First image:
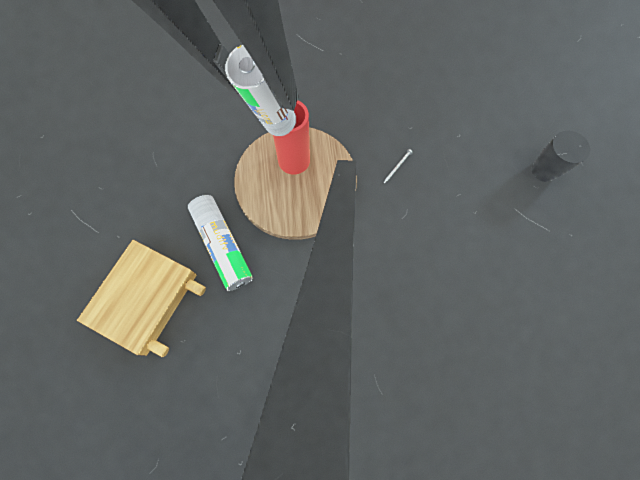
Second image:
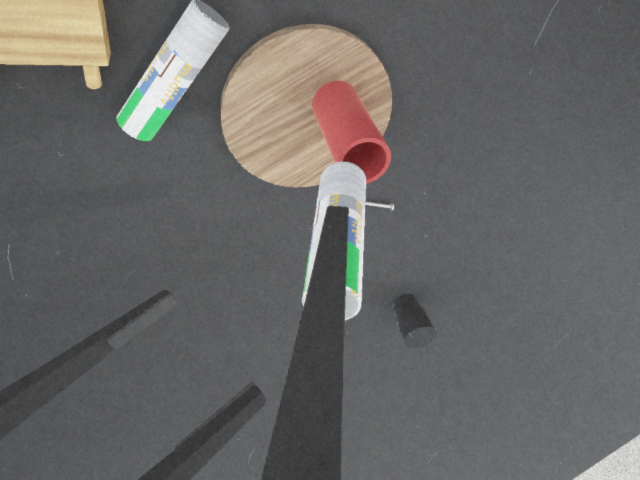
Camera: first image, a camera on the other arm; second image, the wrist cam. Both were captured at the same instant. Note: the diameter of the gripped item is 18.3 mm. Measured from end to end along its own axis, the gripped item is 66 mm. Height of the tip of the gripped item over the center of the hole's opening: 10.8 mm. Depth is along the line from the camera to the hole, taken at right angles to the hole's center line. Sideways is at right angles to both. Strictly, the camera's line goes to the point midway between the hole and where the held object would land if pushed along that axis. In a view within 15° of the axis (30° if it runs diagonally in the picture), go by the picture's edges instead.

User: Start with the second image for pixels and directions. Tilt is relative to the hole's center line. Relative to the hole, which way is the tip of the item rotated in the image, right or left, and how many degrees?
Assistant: Right, 16 degrees
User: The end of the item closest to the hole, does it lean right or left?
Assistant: It leans right.
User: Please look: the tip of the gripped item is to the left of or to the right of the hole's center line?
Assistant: Left
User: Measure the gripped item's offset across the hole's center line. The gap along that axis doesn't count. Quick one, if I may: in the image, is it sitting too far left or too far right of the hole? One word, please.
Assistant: left
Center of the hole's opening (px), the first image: (289, 115)
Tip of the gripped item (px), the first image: (279, 120)
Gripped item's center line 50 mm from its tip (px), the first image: (256, 82)
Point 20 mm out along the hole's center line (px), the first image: (286, 93)
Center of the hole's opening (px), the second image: (364, 162)
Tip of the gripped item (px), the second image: (343, 180)
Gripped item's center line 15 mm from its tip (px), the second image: (341, 203)
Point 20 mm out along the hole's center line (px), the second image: (378, 190)
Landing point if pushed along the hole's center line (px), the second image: (337, 165)
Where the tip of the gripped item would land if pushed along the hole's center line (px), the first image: (281, 131)
